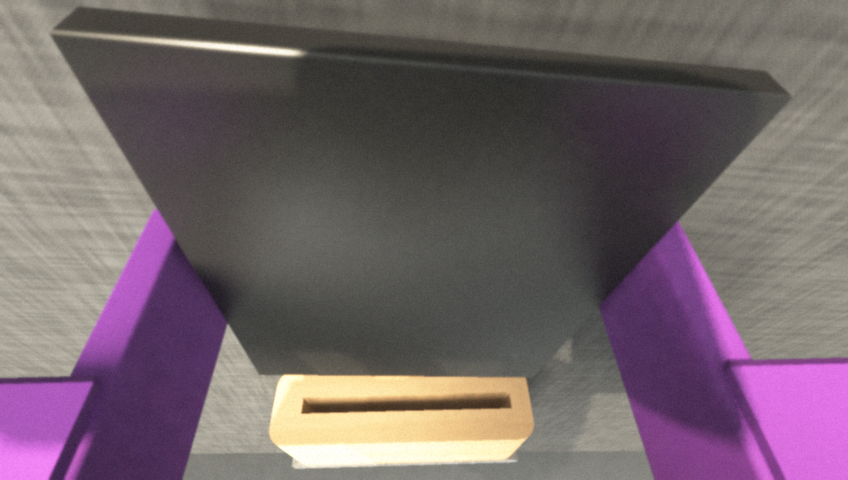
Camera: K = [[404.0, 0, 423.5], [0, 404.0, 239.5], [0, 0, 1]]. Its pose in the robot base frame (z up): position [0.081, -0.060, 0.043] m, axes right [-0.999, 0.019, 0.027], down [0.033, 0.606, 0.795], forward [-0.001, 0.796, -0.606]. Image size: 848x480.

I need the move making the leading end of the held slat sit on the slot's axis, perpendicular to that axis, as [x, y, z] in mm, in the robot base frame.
[-0.5, 0.0, -1.3]

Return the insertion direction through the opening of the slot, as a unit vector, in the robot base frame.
[0.03, 1.00, 0.00]

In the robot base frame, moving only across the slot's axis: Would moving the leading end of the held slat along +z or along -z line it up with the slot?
-z

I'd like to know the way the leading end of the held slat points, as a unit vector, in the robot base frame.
[0.13, 0.99, 0.01]

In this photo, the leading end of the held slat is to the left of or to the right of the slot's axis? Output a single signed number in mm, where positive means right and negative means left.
-0.6

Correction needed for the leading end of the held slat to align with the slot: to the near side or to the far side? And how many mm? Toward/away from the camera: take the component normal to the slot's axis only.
far side, 1.2 mm

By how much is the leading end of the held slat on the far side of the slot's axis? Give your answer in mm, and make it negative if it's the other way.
-1.2
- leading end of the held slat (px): (400, 367)
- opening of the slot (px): (406, 402)
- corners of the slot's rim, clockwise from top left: (303, 397), (509, 391), (511, 408), (300, 413)
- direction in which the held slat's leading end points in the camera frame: [-0.11, 0.61, 0.79]
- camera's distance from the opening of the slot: 12.2 cm
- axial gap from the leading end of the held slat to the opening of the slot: 31.6 mm
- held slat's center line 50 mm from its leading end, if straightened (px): (384, 216)
